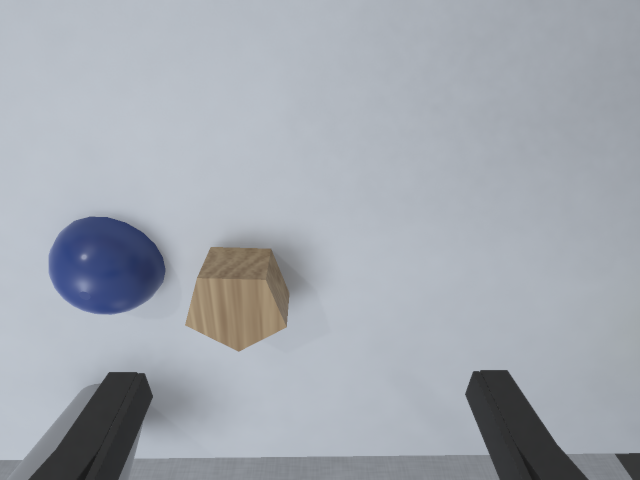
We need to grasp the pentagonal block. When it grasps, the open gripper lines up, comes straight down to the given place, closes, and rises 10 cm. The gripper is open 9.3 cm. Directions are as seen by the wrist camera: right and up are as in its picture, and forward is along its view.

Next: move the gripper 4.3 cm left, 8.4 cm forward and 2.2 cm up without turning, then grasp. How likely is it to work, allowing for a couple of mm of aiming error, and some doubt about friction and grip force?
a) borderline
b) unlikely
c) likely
a
